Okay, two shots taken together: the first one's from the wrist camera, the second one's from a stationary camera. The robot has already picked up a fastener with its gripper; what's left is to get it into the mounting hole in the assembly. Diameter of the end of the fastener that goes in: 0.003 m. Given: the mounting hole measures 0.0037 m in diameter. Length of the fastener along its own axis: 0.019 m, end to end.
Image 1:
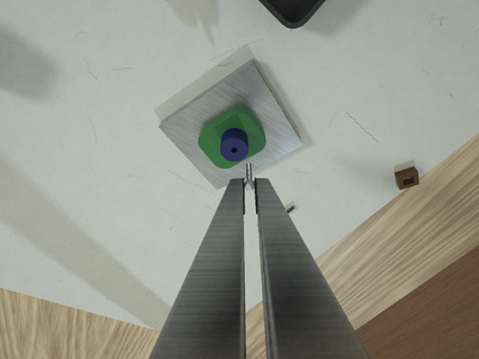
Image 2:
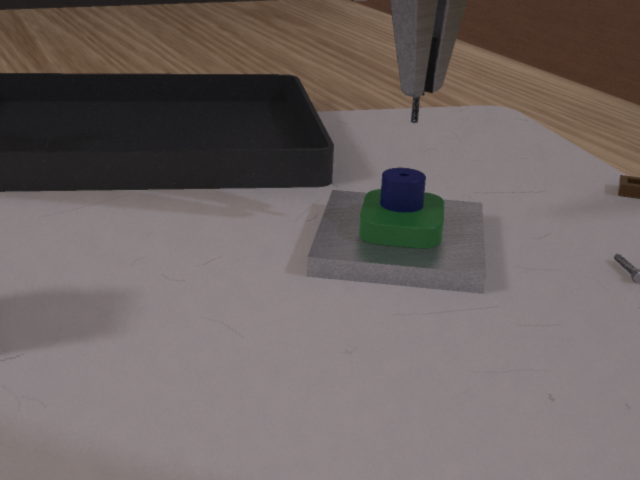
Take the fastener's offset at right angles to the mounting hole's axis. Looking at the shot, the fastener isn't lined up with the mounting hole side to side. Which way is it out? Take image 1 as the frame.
Right
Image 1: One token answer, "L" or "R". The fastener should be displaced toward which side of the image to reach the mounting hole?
L
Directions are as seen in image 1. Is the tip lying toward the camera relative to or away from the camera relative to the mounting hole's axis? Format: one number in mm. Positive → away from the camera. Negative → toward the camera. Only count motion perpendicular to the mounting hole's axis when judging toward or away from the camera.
-2.7
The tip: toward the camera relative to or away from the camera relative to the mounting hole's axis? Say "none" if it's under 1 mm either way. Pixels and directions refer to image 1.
toward
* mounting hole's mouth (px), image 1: (234, 150)
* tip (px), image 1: (248, 164)
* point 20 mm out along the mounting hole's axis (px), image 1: (233, 170)
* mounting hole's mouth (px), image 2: (404, 174)
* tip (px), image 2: (414, 122)
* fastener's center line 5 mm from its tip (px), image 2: (415, 109)
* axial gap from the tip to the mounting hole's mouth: 18.7 mm
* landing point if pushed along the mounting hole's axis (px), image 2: (410, 168)
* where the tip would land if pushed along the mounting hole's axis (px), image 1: (247, 146)
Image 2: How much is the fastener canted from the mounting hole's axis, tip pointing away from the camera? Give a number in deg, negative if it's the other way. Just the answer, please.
0
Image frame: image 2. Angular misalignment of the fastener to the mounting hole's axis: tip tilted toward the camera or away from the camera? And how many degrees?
0°
